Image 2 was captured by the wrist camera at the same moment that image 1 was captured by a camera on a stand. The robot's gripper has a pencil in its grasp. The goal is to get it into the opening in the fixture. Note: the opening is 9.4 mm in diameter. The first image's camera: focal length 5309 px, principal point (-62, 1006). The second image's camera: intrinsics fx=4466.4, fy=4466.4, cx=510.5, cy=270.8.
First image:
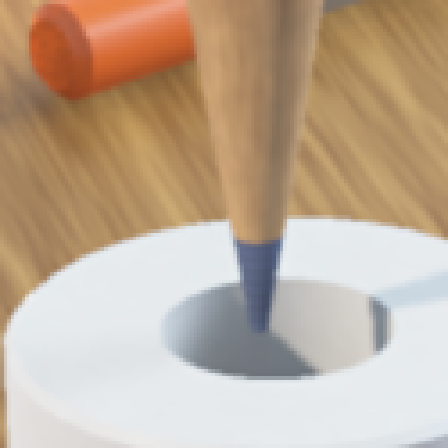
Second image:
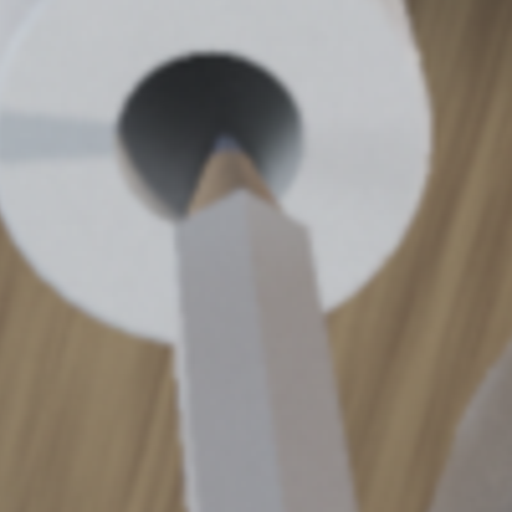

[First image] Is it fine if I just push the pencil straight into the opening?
Yes. It's lined up and straight, so slide it straight in.
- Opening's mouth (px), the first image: (277, 328)
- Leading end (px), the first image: (259, 328)
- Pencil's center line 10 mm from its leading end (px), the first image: (255, 92)
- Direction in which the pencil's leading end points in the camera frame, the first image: [0.05, 0.84, 0.54]
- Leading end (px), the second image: (225, 143)
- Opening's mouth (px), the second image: (209, 141)
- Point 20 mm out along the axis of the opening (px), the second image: (225, 285)
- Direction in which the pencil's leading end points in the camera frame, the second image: [-0.10, -0.35, 0.93]
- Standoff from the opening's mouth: 0.2 mm
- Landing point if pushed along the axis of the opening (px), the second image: (225, 142)
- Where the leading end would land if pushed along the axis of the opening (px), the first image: (259, 332)
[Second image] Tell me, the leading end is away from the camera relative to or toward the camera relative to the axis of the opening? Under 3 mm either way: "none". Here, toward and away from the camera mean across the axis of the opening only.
none
